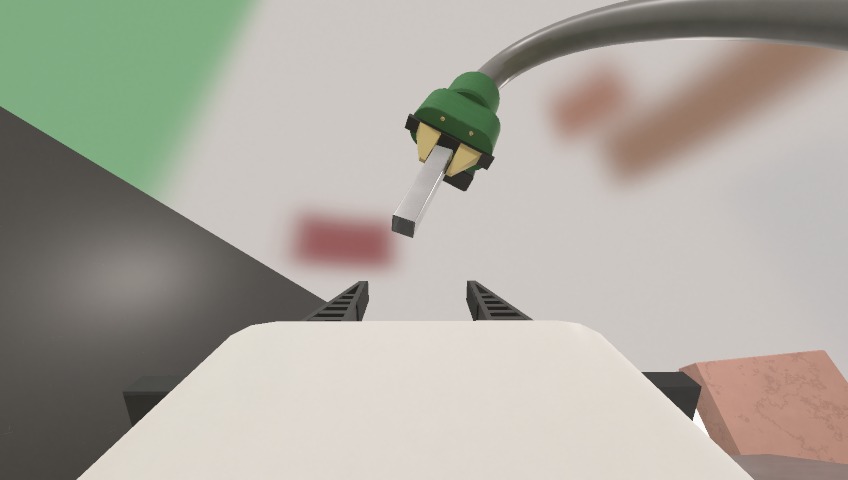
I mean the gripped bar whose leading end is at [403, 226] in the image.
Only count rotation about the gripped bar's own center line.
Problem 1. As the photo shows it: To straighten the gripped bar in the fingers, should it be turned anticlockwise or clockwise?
clockwise
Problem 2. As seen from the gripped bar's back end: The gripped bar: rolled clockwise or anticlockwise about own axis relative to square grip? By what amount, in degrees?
11.9° clockwise
